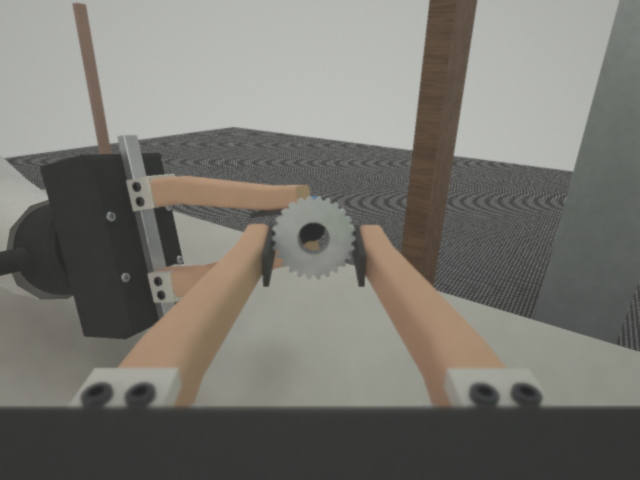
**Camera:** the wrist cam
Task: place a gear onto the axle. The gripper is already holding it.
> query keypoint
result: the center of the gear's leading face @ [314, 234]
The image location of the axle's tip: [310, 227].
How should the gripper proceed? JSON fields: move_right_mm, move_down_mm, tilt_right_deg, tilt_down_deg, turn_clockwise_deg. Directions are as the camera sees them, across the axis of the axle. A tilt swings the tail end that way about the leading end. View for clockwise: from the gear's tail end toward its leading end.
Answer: {"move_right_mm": -1.5, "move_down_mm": -2.8, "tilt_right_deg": 1, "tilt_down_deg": 1, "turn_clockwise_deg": 0}
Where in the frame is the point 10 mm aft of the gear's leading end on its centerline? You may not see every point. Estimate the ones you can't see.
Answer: [313, 237]
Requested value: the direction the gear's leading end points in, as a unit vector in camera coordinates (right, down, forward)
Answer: [0.01, -0.12, 0.99]
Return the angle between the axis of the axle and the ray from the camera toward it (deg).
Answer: 7°
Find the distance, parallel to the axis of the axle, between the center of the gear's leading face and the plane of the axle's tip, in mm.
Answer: Unclear from nearly end-on: about 0 to 16 mm. A side view would help.
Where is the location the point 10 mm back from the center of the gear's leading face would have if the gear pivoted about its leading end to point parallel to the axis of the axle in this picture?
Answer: [314, 238]
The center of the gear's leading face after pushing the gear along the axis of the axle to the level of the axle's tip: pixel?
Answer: [314, 234]
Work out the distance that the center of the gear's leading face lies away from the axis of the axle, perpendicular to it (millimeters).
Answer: 3.2 mm
